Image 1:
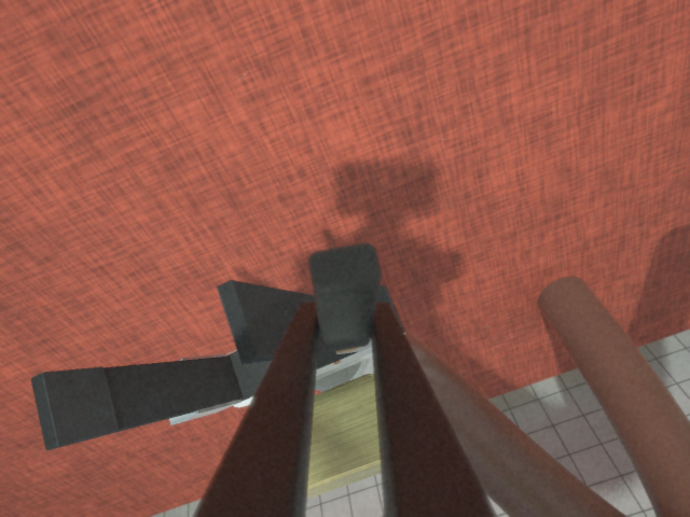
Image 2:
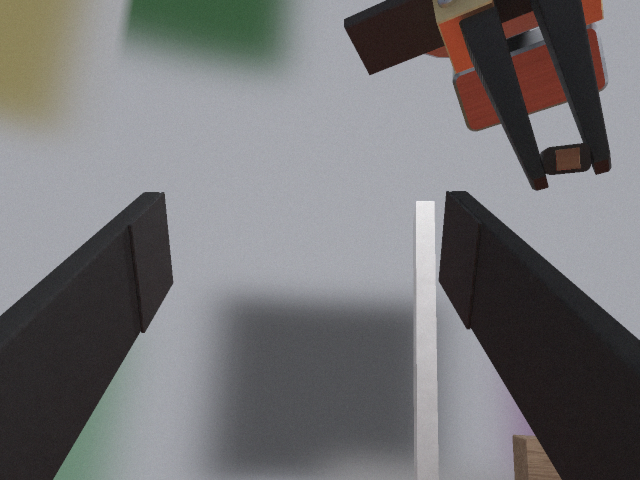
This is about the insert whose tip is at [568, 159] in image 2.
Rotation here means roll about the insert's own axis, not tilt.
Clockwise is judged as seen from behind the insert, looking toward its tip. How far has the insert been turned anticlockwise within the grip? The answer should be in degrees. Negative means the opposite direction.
11
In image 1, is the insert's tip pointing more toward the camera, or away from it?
Away
